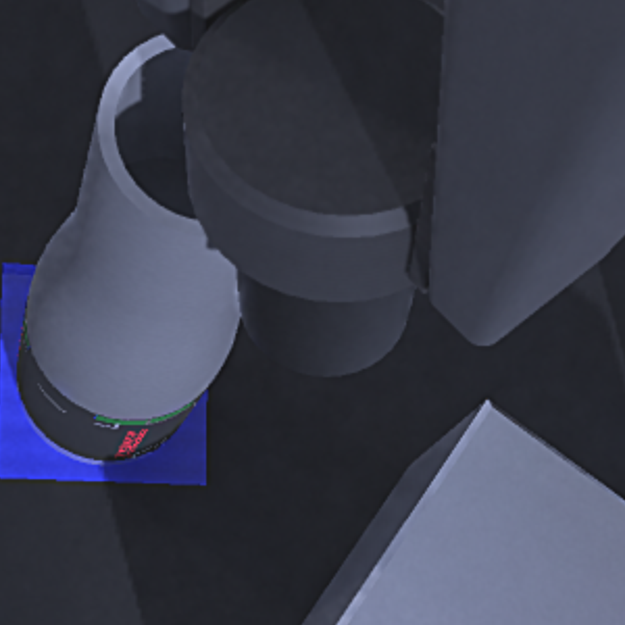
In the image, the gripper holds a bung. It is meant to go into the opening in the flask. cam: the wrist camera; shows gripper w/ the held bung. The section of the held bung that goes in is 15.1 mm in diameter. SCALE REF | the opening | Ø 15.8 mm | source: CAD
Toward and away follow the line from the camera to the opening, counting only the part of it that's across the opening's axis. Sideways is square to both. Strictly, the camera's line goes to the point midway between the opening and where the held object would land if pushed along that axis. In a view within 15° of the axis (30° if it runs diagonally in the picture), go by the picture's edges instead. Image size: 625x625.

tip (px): (324, 300)
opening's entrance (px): (207, 132)
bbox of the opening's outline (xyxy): [114, 44, 297, 221]
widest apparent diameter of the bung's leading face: 170 px
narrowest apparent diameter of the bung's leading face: 148 px
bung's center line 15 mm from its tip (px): (332, 199)
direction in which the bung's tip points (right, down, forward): [-0.07, 0.37, 0.92]
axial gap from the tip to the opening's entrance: 3 mm
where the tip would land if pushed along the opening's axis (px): (315, 311)
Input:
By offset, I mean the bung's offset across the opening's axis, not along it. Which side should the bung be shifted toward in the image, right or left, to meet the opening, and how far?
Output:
Left, 15 mm
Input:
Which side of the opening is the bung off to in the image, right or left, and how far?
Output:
Right, 15 mm
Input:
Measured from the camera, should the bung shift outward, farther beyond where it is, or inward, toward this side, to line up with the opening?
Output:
Outward
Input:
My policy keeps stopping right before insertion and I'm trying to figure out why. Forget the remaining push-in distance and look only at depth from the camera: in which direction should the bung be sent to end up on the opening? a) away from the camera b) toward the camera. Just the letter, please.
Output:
a
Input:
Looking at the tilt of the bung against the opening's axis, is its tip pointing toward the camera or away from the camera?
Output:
toward
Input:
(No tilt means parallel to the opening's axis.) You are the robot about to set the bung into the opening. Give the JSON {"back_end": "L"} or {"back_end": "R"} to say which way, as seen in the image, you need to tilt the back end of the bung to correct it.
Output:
{"back_end": "R"}
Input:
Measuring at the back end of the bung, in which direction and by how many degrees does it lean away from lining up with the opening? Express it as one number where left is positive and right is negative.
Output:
+16°
